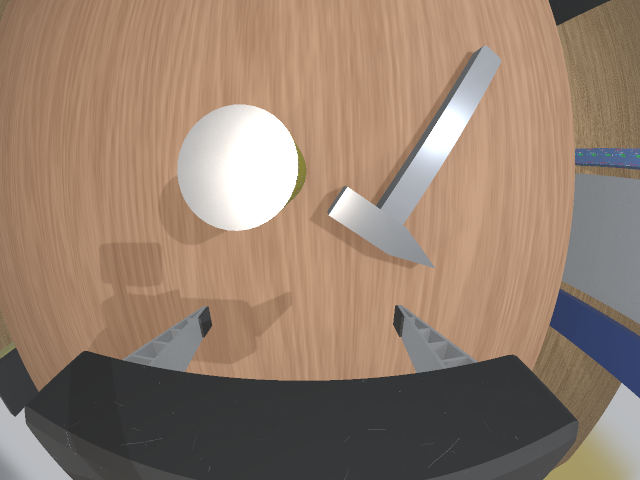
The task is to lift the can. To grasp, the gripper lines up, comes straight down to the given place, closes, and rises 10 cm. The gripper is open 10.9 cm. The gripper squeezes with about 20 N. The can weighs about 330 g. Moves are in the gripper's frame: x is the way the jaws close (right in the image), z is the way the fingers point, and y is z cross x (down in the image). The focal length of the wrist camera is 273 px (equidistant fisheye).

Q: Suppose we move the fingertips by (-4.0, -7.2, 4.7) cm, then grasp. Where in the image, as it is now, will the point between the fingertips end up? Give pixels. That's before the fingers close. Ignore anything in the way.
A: (242, 188)

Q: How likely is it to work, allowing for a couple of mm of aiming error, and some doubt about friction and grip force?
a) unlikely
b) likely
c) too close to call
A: b

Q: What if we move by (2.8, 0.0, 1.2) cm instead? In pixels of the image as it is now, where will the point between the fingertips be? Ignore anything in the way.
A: (346, 308)

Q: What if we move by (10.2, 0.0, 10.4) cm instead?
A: (412, 260)

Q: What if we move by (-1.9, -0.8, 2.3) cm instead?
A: (272, 290)

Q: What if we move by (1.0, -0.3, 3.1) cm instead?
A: (316, 292)

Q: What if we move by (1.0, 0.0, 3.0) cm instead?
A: (318, 296)

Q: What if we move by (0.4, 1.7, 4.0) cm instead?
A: (309, 311)

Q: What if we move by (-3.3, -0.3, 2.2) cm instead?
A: (252, 297)
